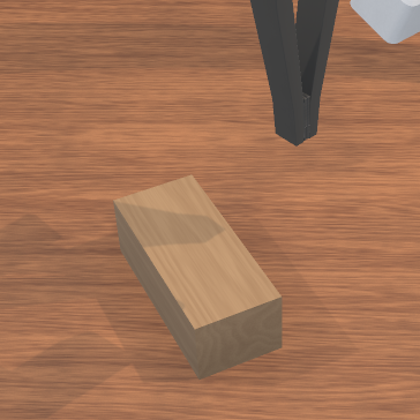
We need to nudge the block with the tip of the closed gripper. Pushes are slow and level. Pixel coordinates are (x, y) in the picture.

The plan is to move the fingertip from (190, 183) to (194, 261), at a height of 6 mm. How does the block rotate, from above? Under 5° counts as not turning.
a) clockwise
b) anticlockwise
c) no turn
c
